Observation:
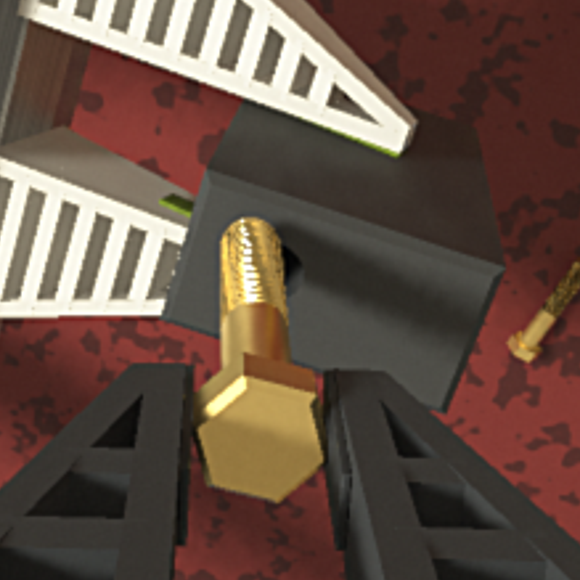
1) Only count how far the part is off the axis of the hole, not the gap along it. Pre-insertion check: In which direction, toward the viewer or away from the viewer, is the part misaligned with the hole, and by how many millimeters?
Toward the viewer, 3.7 mm

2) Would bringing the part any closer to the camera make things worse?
Yes

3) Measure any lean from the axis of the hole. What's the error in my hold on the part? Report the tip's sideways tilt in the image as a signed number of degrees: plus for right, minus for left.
-8.3°

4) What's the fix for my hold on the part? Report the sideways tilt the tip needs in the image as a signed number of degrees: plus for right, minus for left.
8.3°

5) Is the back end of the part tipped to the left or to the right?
right

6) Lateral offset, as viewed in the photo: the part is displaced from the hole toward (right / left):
Left

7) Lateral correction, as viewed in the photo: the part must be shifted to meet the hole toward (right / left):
Right
